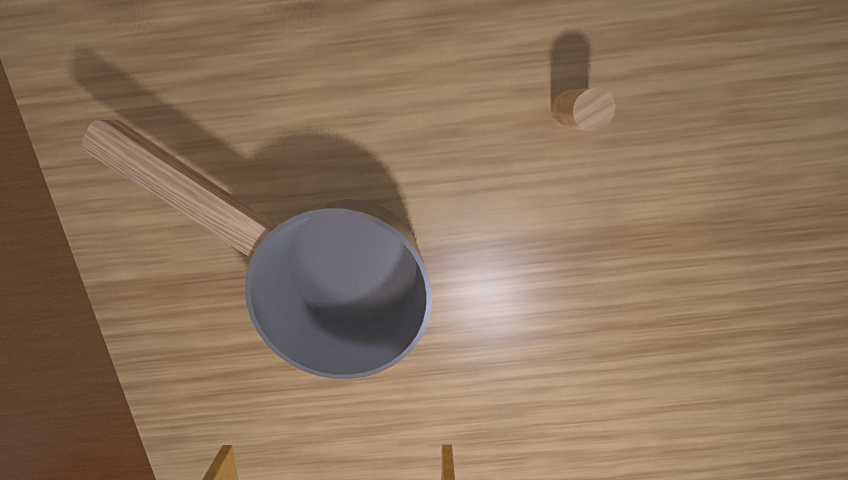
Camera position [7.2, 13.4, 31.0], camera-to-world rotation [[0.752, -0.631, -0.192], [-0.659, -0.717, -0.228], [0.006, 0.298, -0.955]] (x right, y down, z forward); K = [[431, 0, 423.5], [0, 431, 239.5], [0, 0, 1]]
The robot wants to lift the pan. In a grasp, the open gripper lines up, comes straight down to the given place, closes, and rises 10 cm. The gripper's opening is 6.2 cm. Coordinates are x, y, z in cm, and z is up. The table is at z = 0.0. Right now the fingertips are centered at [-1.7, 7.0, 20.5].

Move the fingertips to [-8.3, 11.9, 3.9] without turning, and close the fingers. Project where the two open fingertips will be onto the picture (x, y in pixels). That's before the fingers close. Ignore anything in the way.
[218, 279] and [309, 280]

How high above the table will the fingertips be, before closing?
3.9 cm

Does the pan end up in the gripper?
Yes.

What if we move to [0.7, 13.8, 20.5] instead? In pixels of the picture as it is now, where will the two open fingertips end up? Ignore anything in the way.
[101, 263] and [342, 264]

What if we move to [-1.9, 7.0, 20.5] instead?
[234, 473] and [437, 473]

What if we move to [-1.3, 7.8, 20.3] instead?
[230, 442] and [435, 442]
